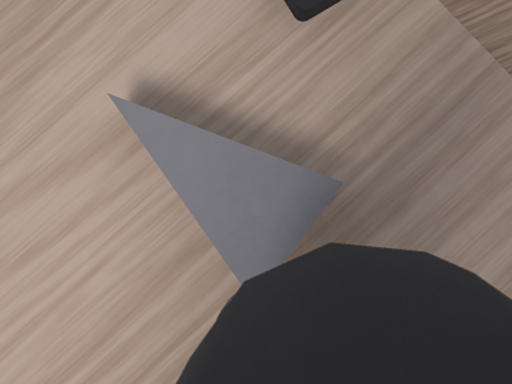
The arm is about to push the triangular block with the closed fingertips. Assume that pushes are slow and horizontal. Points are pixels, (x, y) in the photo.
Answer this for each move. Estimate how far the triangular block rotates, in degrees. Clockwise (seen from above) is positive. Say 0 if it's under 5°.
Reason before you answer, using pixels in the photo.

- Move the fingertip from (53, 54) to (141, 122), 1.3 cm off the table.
Center of mass: (235, 194)
Looking along the push, its line passes 0.1 cm right of the center of mass.
That leaves almost no lever to turn it.
Answer: 0
